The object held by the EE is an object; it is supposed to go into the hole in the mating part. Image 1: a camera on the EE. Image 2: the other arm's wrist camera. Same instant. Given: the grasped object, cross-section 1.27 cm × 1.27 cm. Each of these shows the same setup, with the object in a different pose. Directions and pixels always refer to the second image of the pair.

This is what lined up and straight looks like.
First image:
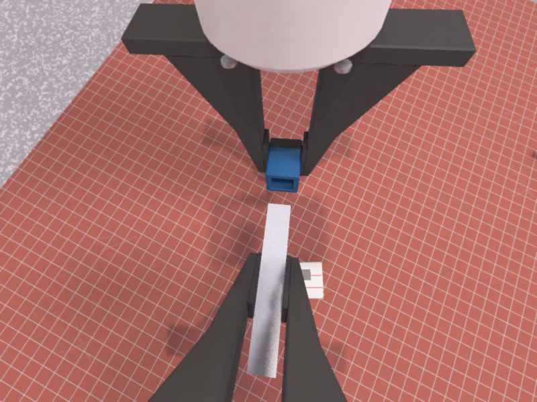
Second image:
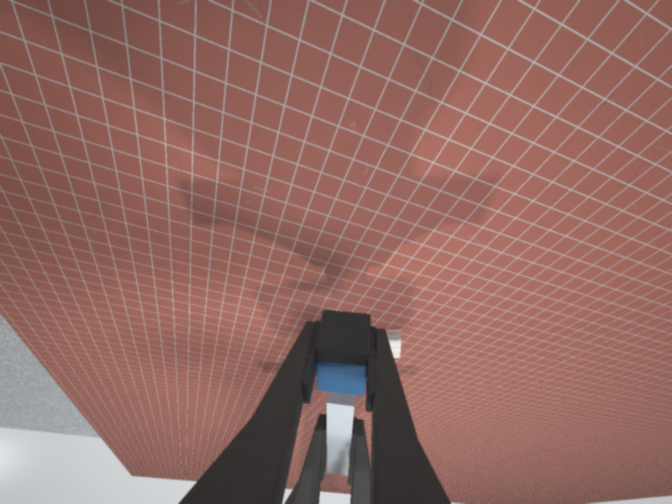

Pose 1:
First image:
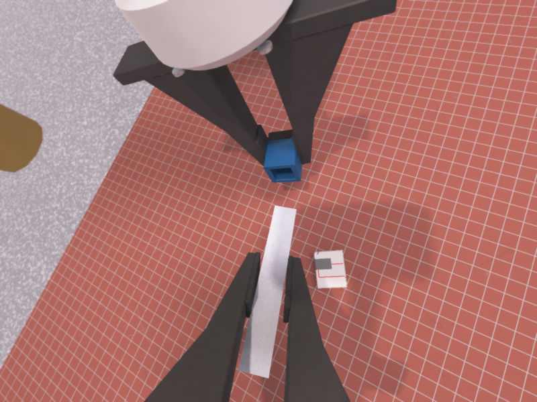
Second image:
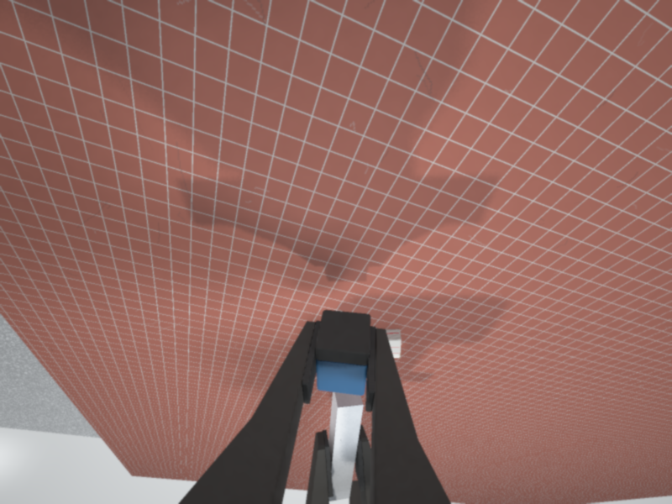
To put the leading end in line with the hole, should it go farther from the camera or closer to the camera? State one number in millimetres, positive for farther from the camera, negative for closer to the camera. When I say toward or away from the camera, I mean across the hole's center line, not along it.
-3.5
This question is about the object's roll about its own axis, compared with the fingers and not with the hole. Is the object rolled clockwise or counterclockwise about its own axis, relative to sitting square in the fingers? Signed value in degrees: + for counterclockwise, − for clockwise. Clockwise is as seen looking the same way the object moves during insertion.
0
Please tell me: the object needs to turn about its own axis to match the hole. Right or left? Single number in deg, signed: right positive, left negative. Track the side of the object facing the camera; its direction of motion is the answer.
-17
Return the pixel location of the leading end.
x=347, y=395

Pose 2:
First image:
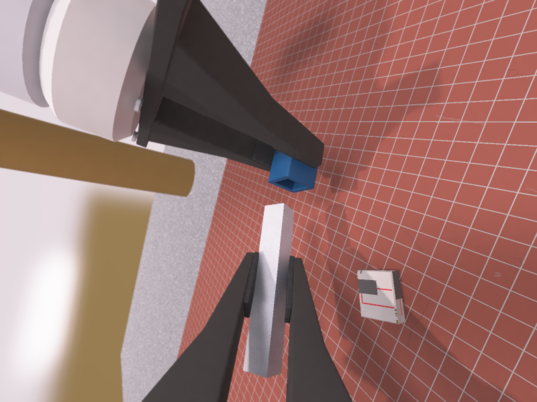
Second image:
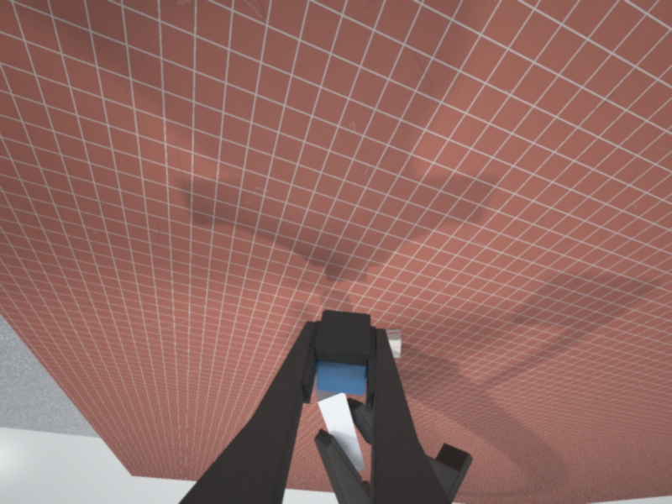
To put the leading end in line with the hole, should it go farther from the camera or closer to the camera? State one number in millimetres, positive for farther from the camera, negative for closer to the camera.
-1.5
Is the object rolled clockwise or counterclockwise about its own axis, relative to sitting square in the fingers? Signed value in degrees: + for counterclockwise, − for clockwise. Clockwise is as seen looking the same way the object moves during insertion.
30
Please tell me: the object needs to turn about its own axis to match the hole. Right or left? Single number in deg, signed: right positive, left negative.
-24
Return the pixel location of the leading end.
x=327, y=385

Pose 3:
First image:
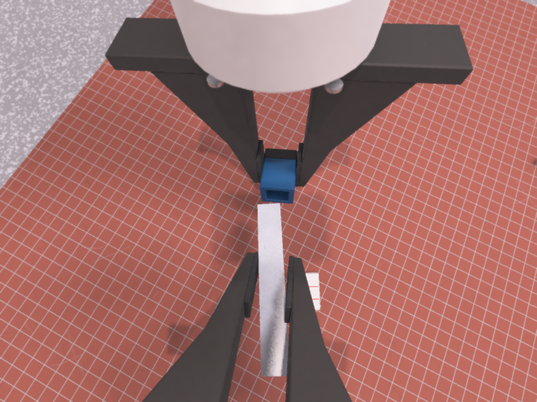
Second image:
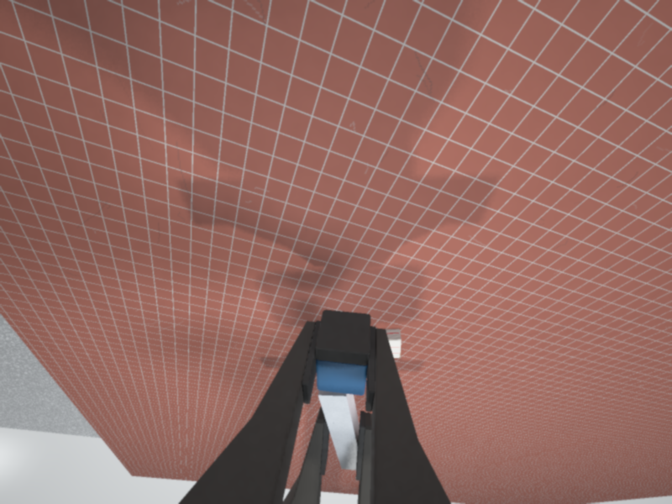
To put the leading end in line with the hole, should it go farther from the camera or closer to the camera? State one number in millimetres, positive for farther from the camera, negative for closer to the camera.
0.2
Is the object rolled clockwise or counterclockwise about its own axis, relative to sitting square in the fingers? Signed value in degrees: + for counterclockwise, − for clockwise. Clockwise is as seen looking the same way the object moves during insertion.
0
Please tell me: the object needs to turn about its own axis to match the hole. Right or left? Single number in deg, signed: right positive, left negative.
0
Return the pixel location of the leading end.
x=333, y=382

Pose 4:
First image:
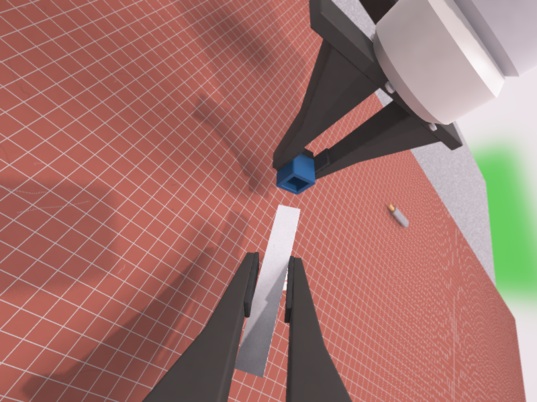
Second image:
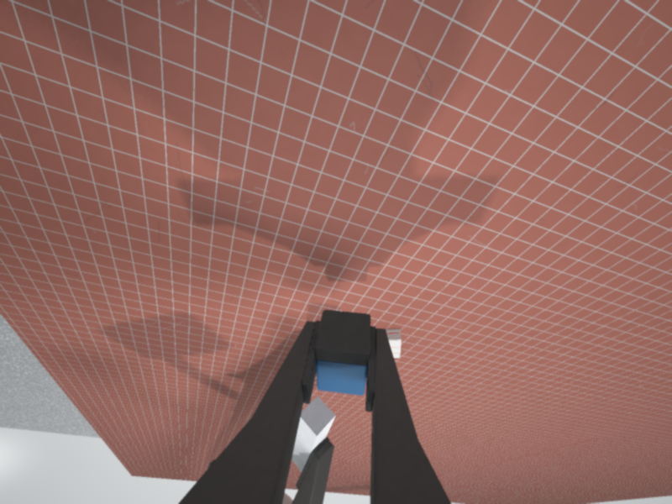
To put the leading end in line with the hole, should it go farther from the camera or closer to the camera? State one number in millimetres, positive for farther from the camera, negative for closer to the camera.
5.2
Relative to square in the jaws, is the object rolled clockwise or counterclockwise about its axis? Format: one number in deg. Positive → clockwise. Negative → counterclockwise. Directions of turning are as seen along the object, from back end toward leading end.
0
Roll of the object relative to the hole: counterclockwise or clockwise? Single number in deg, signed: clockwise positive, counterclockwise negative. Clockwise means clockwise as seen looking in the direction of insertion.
-36
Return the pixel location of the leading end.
x=317, y=415
